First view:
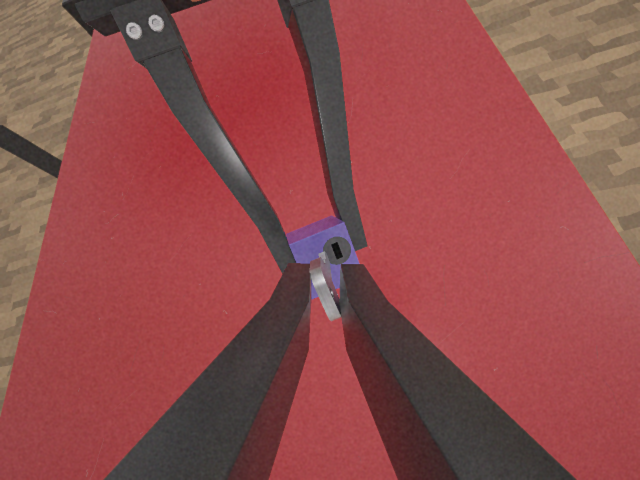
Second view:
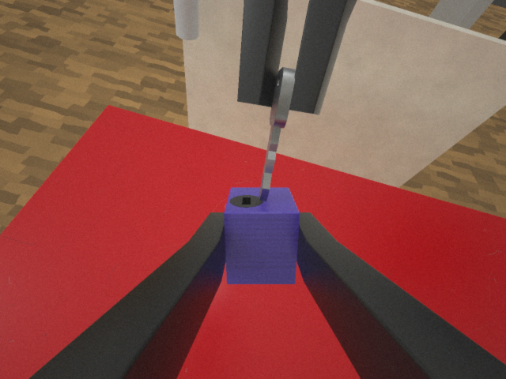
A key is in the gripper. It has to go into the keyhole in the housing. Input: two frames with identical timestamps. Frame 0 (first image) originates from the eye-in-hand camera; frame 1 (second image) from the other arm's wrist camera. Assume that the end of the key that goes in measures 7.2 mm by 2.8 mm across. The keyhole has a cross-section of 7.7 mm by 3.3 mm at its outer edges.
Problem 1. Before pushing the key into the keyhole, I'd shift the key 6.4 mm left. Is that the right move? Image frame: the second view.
Not yet. Tilt the key's rear end 9° left, pivoting on its tip. Then make that move, and guide it straight in.

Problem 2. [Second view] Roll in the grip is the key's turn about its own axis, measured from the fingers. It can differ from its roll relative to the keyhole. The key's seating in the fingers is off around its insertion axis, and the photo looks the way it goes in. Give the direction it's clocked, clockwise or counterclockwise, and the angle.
counterclockwise, 24°

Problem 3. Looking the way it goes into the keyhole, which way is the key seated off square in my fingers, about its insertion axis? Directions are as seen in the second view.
Counterclockwise

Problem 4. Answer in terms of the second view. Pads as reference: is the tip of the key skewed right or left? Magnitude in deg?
0°
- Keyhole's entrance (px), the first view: [337, 250]
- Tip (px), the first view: [324, 255]
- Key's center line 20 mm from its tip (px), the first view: [324, 270]
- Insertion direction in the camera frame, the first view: [-0.15, -0.18, 0.97]
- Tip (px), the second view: [262, 199]
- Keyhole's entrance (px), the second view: [246, 200]
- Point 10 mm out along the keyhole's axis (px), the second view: [246, 176]
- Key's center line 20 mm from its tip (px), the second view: [271, 149]
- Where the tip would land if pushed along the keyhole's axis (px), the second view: [262, 201]
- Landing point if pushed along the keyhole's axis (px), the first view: [323, 255]

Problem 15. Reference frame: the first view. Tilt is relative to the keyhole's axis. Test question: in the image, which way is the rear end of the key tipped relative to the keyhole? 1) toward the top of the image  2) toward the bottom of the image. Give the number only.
2

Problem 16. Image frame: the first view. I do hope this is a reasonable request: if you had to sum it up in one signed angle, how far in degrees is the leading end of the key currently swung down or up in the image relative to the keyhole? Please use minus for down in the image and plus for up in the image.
+3°
